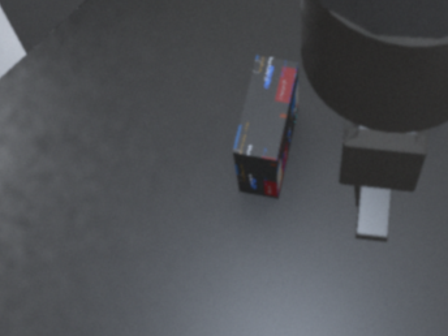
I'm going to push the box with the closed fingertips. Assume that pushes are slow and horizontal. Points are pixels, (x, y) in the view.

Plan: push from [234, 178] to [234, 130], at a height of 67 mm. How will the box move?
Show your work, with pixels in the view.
In the view, it goes mostly up.
The center of mass is at [267, 129]. Projected to the push's height, it's at [266, 109].
The push's line passes left of the center of mass.
Pushing up, left of the center of mass, turns it clockwise.
Answer: It slides, and turns clockwise by about 15° (seen from above).
